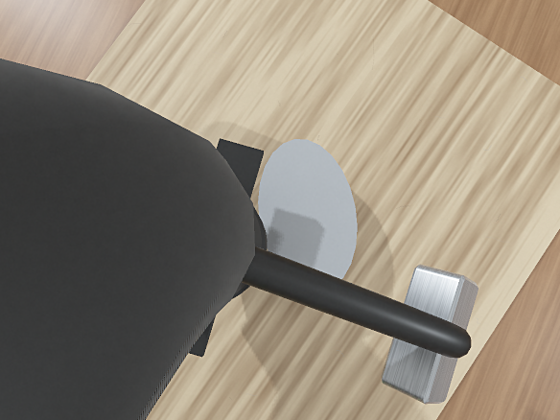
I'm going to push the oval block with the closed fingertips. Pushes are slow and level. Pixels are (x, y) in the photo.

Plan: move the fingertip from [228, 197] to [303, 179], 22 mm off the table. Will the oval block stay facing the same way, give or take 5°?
No

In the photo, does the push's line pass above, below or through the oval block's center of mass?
Above it

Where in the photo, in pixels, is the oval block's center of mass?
[306, 217]

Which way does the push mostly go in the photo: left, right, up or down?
right
